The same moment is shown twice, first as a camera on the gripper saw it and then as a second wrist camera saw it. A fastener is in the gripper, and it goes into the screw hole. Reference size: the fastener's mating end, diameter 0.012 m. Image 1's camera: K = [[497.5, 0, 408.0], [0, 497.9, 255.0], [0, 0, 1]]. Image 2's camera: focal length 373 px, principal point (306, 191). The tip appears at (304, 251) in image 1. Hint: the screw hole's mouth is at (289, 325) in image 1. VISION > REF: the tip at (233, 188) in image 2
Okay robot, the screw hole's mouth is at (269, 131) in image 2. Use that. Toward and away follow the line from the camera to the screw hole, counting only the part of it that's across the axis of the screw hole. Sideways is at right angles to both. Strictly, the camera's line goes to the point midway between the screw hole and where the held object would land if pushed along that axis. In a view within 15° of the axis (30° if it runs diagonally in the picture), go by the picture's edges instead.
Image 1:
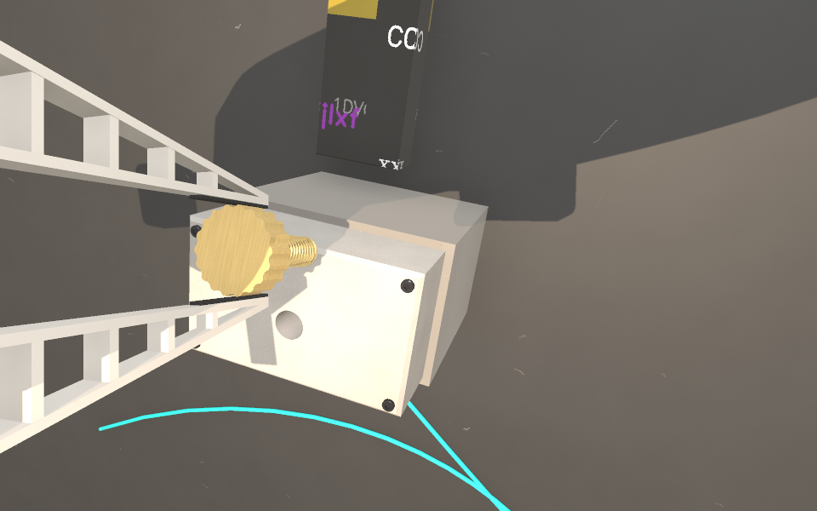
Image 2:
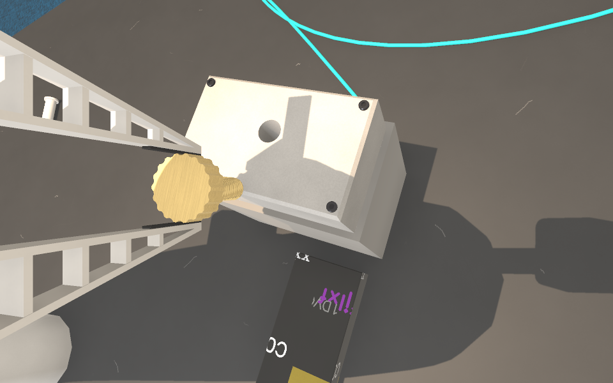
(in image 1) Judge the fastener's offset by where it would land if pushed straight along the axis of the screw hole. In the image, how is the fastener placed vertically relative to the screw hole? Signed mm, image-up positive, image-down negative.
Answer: +21.7 mm
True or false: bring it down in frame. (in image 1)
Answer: True
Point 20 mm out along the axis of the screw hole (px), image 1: (262, 345)
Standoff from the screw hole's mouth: 3.9 mm
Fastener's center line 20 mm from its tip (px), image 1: (275, 251)
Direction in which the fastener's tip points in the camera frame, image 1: [0.32, 0.00, 0.95]
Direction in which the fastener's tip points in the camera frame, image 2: [0.32, 0.00, 0.95]
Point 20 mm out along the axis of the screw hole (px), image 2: (253, 114)
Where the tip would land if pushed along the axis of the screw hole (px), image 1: (309, 249)
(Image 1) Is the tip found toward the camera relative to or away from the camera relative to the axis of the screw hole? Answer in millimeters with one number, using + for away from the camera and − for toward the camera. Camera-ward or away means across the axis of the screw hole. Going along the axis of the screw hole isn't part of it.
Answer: -29.4
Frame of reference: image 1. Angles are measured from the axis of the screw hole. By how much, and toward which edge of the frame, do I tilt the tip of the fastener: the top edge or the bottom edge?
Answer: 13° toward the top edge
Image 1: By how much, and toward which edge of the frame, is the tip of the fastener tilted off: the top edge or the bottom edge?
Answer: 13° toward the bottom edge
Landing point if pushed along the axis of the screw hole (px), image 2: (237, 190)
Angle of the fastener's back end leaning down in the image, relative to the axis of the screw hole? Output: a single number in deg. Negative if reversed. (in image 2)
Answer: 12
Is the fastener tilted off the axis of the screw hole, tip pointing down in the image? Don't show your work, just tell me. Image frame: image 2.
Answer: No
